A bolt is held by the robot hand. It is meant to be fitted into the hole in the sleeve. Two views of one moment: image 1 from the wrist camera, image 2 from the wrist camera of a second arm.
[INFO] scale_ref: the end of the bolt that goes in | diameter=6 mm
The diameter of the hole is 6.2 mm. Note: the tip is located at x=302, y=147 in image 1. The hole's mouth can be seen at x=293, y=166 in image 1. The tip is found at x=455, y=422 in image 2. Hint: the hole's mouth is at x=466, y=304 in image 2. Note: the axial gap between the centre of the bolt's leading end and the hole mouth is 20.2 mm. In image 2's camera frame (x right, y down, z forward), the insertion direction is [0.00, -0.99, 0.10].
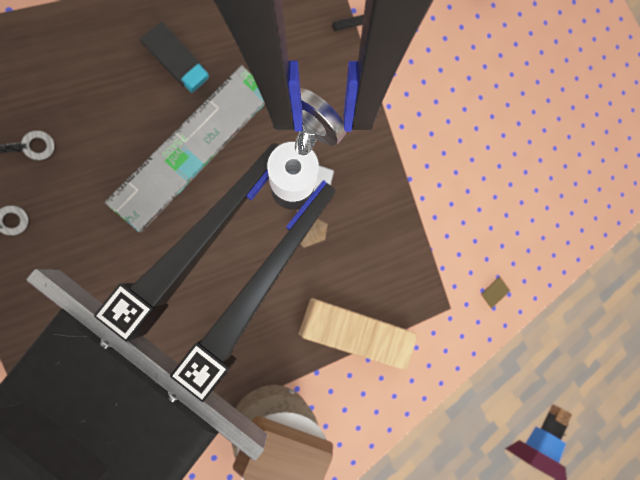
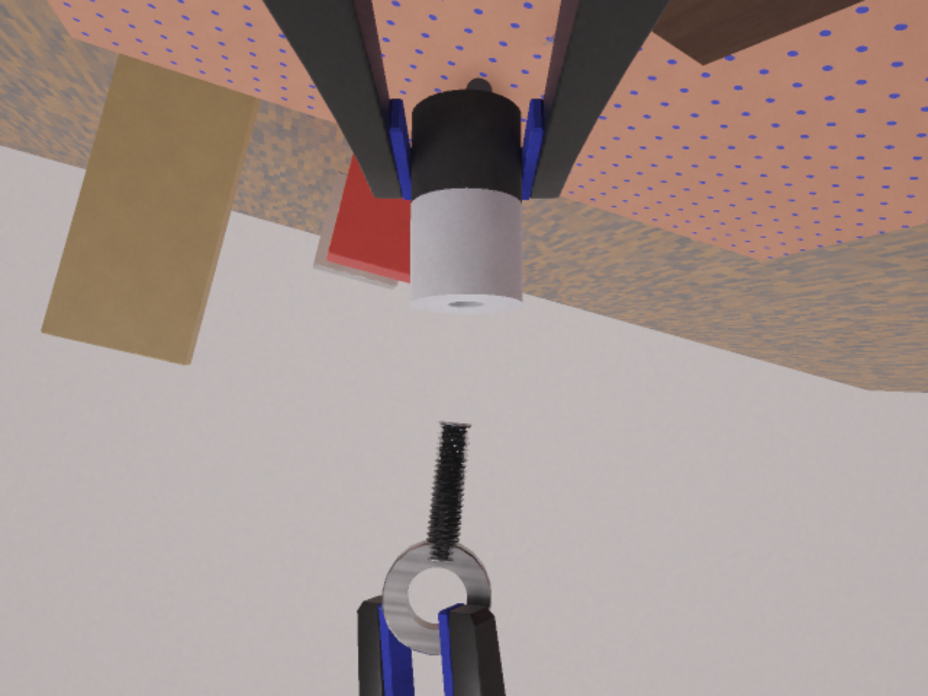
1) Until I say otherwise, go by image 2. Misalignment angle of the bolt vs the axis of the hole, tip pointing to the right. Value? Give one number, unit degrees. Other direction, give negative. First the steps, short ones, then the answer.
Tip at x=455, y=422
30 mm back along its center line: x=436, y=600
If it were straight, that would be at x=455, y=601
The difference has a component of 18.3 px to the left
At about 5.93 px/mm, that's 18.3 / 5.93 = 3.1 mm
Its rear end leans asin(3.1 / 30) = 6° that way, so its tip points to the right
So: 6

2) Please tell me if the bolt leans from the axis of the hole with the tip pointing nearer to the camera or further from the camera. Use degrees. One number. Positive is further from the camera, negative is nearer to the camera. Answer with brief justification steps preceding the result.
If it were straight, the bolt would be seen about 90° from end-on
It's seen about 90° from end-on
Its rear end leans 90 - 90 = 0°
So: 0

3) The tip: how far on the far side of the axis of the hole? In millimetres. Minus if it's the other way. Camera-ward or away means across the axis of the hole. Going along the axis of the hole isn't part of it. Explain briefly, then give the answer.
Image 2: tip at x=455, y=422, hole at x=466, y=304
Image 1: tip at x=302, y=147, hole at x=293, y=166
Let g be the gap along the axis, d the offset away from image 2's camera, and s the offset to the right in image 2
s ≈ -1.9 mm
In image 2 it looks 20.3 mm out along the axis: 0.98 g + 0.18 d = 20.3
In image 1 it looks 6.6 mm out along the axis: 0.29 g + 0.77 d + 0.57 s = 6.6
Solving: g = 20.3 mm, d = 2.3 mm
So: 2.3
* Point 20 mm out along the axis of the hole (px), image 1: x=293, y=149
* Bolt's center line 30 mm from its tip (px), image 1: x=315, y=117
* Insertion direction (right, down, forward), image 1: [-0.07, 0.12, 0.99]
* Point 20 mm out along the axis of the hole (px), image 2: x=466, y=421
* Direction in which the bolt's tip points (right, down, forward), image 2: [0.10, -0.99, 0.09]
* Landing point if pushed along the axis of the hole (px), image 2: x=455, y=307
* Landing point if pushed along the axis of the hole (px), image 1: x=301, y=164
